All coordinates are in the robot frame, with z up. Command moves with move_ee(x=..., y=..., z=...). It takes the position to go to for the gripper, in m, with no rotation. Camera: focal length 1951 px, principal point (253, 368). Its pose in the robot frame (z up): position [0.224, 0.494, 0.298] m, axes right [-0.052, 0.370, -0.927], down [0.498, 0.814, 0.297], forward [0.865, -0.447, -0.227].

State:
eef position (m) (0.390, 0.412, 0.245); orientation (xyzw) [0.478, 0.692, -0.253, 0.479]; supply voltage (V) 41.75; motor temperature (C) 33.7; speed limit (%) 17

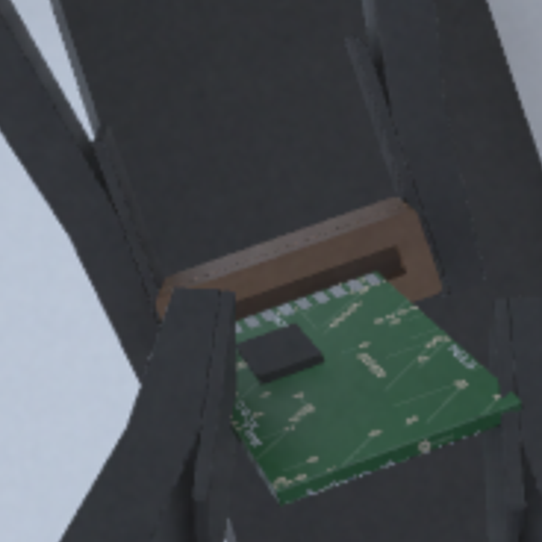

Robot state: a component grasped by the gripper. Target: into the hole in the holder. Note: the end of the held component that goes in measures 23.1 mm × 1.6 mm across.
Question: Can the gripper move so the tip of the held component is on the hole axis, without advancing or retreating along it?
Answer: move_ee(x=0.389, y=0.412, z=0.243)

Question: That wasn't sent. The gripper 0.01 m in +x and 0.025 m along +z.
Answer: move_ee(x=0.400, y=0.412, z=0.270)

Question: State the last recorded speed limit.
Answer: 17%
